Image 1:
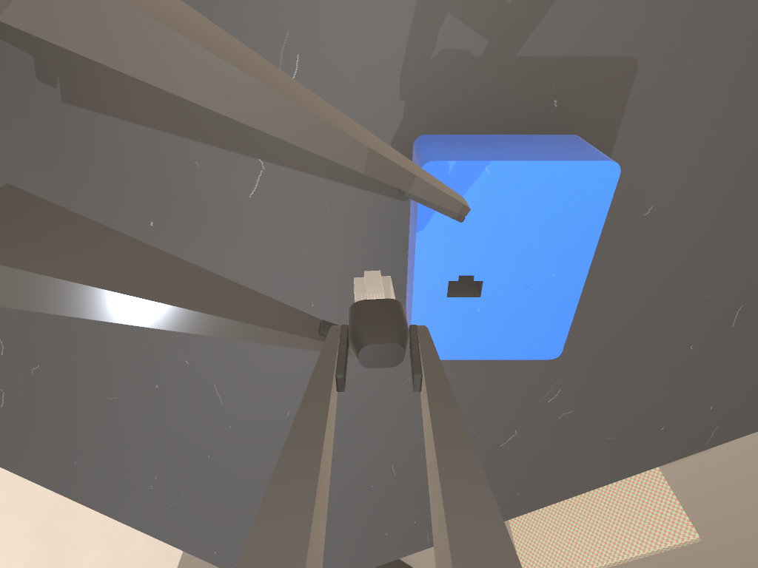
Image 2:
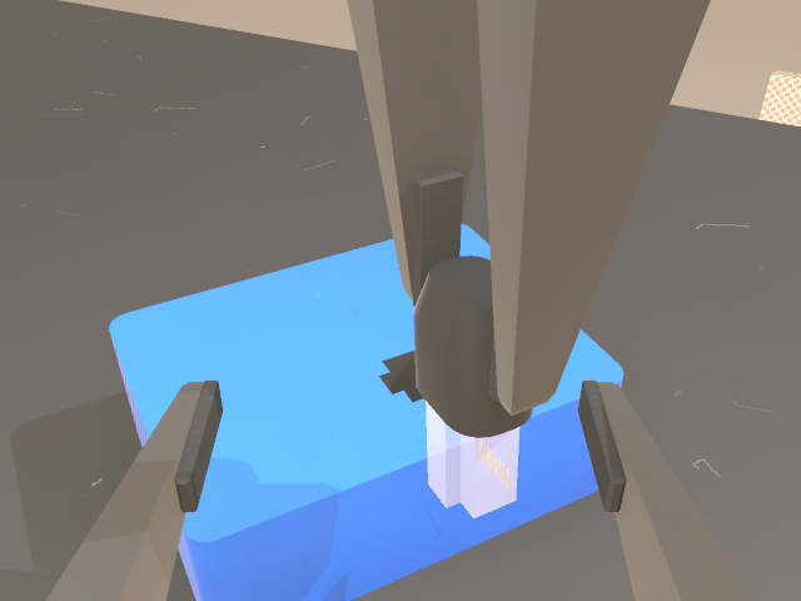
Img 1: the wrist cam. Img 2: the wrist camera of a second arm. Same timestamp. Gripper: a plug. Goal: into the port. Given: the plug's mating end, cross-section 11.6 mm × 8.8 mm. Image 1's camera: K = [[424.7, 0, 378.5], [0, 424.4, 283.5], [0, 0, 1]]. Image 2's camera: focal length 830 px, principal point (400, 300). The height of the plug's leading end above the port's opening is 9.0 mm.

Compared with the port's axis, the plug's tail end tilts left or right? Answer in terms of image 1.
Right

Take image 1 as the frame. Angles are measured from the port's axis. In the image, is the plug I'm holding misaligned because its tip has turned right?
No

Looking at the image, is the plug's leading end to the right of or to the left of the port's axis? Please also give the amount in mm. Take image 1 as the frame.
30.0 mm left

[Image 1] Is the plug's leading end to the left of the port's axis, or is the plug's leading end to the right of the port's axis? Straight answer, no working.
Left

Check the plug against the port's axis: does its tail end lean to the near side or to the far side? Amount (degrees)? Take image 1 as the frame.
1° to the far side

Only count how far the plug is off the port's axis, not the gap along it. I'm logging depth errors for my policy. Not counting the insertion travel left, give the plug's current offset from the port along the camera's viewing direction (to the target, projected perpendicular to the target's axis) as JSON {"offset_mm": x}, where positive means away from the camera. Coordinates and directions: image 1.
{"offset_mm": -13.2}

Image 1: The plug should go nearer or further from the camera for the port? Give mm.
Further, 13.2 mm.
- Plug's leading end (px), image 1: (372, 284)
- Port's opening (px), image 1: (464, 289)
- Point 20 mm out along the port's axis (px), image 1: (475, 326)
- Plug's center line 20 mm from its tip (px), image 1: (377, 325)
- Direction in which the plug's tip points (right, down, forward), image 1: [-0.09, -0.56, 0.82]
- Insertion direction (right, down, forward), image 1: [0.00, -0.56, 0.83]
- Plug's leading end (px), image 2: (472, 482)
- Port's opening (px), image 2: (414, 375)
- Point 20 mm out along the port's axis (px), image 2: (415, 281)
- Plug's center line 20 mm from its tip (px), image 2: (473, 365)
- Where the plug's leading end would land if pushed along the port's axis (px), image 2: (469, 524)
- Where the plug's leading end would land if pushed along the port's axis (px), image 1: (372, 269)
